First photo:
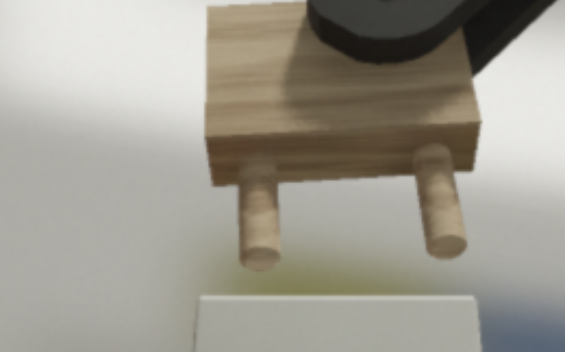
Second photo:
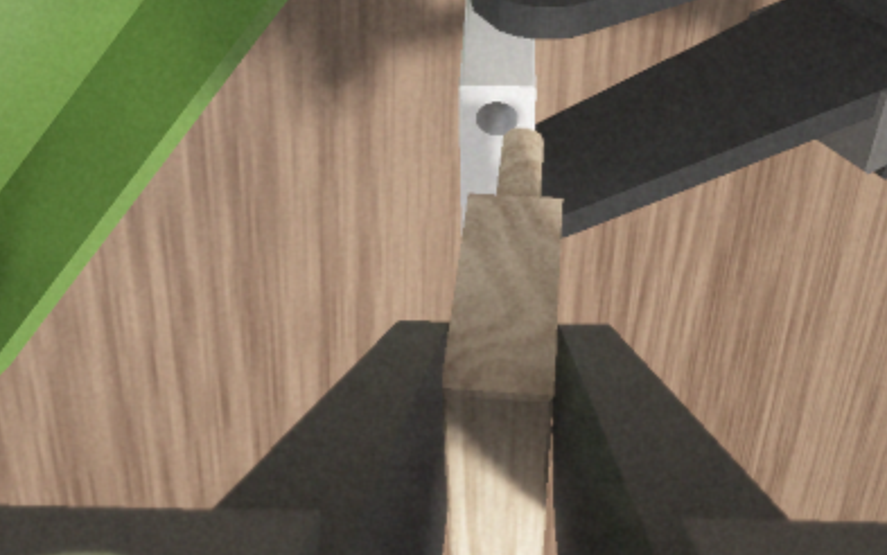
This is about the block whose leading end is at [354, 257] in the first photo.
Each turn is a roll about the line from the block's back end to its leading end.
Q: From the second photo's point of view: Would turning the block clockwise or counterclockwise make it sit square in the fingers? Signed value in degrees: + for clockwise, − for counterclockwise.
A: 0

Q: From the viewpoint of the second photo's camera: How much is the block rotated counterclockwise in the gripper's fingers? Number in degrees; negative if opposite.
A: 0

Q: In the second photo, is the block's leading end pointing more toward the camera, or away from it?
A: Away
